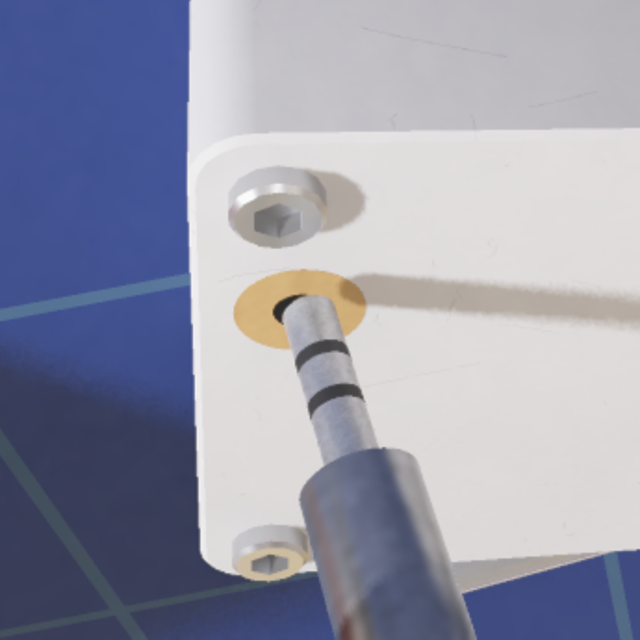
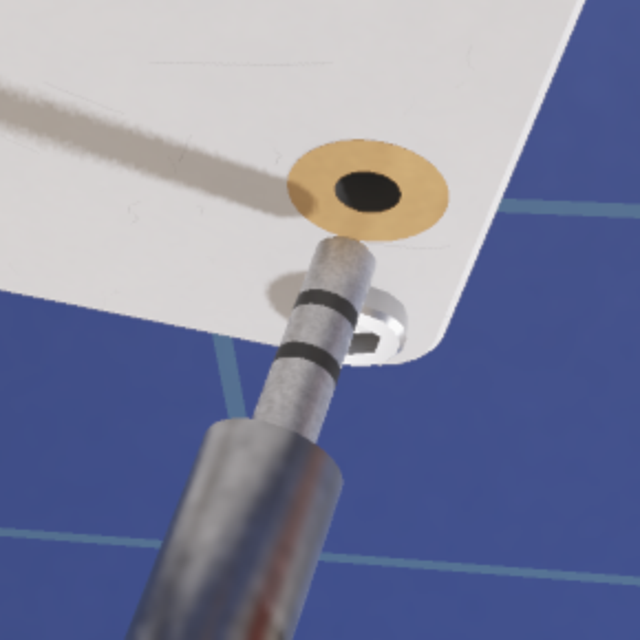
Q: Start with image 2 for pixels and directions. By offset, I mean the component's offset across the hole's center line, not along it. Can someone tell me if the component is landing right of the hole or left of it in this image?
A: It's landing left of it.

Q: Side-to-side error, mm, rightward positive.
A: -0.7 mm

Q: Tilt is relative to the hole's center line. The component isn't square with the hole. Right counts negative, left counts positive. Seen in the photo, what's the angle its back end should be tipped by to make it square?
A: -11°

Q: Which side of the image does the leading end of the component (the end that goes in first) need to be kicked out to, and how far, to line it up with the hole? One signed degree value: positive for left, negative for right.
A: 11°

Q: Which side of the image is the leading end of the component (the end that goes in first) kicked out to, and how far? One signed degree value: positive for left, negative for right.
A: -11°

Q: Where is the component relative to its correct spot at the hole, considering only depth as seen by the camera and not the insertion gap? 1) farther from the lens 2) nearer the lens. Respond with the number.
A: 1
